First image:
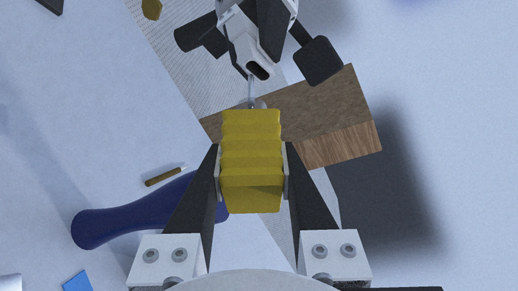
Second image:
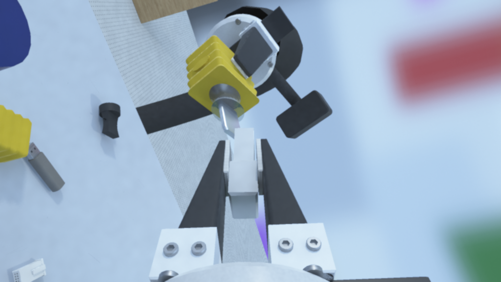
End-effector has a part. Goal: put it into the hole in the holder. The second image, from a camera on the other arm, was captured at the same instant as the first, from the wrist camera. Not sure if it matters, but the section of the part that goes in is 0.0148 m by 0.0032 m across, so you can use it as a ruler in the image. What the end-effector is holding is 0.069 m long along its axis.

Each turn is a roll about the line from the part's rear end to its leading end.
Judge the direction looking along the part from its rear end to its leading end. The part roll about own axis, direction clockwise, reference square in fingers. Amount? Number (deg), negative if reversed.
0
